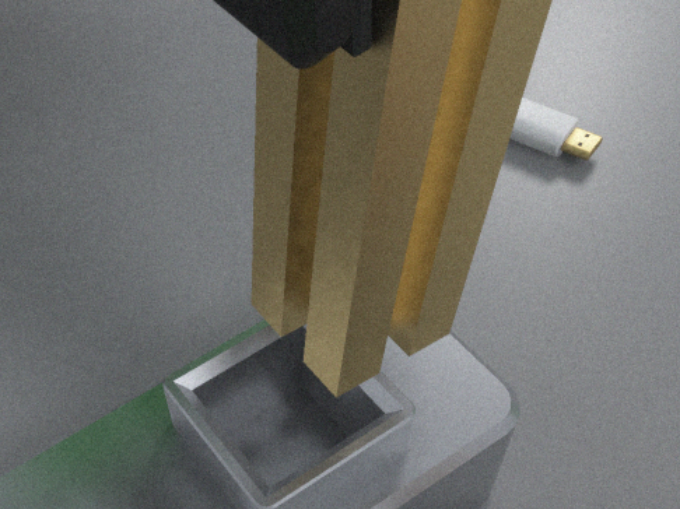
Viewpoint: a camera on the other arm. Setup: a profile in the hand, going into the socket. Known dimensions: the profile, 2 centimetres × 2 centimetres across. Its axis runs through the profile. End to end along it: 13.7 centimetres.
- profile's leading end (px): (349, 318)
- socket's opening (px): (286, 394)
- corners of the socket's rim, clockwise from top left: (190, 383), (301, 317), (386, 406), (269, 481)
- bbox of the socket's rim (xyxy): [190, 317, 386, 481]
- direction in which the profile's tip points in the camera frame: [-0.01, 0.57, 0.82]
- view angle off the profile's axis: 42°
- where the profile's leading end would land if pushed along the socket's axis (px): (346, 379)

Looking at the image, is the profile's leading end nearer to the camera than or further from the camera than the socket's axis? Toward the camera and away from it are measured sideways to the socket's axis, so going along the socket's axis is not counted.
further

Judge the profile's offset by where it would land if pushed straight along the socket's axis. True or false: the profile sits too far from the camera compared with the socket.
True

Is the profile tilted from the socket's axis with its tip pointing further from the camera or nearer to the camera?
nearer

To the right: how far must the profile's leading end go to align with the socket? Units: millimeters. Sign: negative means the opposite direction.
-9.3

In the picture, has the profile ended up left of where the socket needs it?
No

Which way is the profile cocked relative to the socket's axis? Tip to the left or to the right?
left
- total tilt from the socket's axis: 5°
